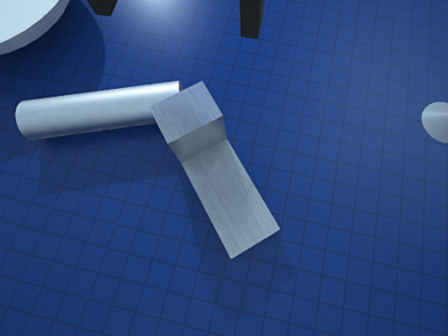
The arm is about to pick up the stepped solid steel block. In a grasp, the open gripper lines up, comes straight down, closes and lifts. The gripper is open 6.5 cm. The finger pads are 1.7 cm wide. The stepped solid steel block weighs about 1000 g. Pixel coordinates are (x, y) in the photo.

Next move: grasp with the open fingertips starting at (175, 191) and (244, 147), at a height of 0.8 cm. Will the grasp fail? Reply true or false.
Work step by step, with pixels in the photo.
Way in: clear.
The fingers overlap it by 0.9 cm from their tips.
Width at the pads: 4.1 cm
Once gripped, the pads press on it head-on.
Weight: about 1000 g
Center of mass: (208, 158), 0.5 cm horizontally from the middle of where it's gripped
The pads can hold that.
Answer: false
